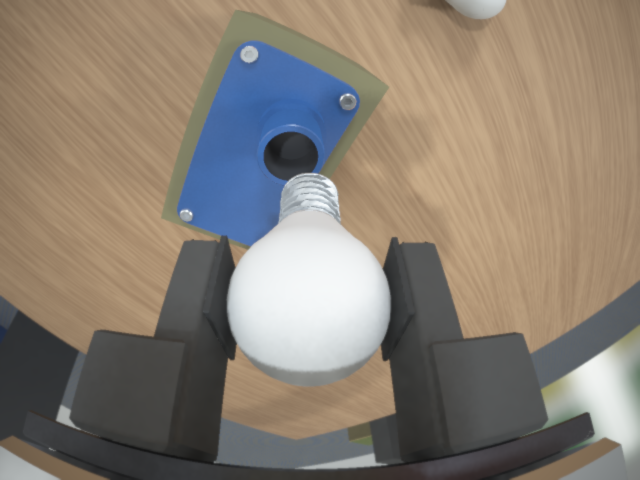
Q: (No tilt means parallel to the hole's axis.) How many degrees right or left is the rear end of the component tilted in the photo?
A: 3° left.

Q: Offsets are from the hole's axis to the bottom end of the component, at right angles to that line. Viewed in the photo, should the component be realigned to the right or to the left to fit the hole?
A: Left

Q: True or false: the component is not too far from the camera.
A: False

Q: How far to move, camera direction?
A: 7 mm toward the camera.

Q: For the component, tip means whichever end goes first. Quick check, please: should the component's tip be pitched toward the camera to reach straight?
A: No

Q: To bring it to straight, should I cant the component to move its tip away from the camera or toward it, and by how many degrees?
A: Tip away from the camera, 7°
